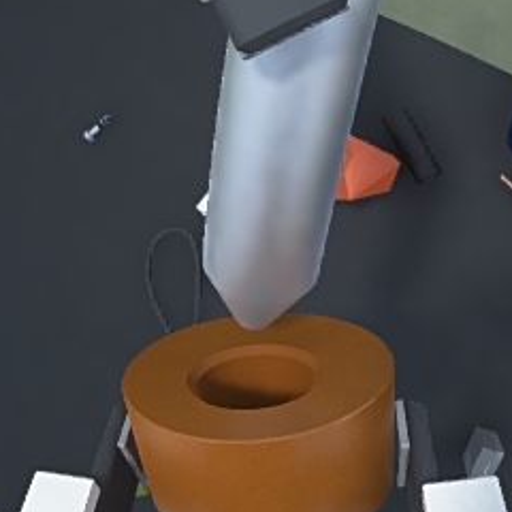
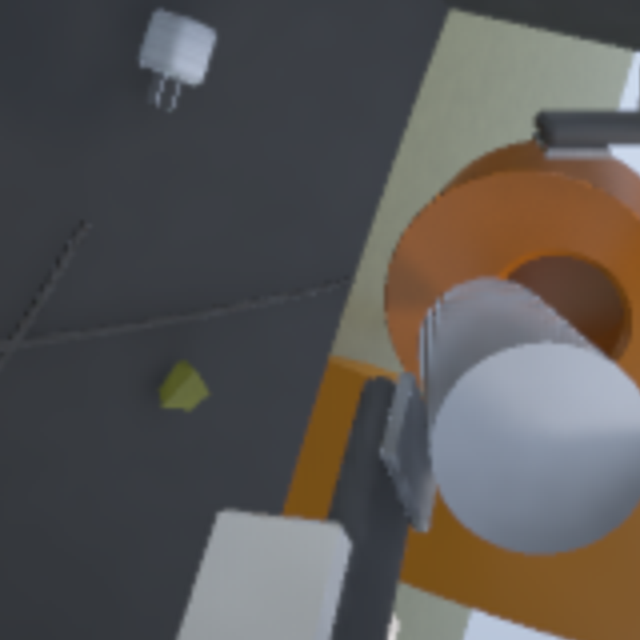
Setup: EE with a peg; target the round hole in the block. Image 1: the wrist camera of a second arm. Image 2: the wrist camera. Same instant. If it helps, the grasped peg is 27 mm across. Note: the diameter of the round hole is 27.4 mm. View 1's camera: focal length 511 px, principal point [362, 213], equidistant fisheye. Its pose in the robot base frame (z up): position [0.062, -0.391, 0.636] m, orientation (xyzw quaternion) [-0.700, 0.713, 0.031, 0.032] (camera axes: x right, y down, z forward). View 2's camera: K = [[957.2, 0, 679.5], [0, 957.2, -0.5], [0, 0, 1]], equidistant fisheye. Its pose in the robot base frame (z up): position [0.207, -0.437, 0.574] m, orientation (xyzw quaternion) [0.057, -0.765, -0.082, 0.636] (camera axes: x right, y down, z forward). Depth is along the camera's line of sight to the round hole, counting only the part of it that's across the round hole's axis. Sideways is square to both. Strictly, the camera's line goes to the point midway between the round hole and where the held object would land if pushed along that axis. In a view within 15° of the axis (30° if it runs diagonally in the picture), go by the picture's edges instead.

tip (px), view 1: [253, 318]
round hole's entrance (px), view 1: [254, 373]
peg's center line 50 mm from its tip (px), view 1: [283, 125]
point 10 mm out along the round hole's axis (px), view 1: [249, 333]
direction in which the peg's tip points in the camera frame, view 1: [-0.22, 0.88, 0.43]
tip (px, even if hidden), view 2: [482, 334]
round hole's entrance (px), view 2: [557, 319]
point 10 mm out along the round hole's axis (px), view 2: [551, 338]
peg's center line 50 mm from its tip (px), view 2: [511, 388]
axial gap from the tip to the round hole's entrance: 7.6 mm
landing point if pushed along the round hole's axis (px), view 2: [489, 320]
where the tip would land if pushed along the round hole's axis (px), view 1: [256, 346]
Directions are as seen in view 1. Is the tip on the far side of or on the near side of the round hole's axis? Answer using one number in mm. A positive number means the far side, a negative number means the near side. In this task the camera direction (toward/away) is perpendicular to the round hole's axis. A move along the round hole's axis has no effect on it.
14.5
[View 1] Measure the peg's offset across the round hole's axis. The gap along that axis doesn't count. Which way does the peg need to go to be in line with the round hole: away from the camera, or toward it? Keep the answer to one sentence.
It needs to go toward the camera.
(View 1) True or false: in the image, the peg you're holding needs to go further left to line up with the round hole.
True
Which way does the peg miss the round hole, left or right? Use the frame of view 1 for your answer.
right
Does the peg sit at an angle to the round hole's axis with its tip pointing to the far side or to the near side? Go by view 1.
far side
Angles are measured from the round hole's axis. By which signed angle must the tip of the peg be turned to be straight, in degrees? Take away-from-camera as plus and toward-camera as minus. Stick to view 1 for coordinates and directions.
-19°
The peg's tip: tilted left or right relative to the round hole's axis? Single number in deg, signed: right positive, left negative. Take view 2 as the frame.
-10
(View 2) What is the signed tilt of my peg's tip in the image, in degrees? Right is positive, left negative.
-10°
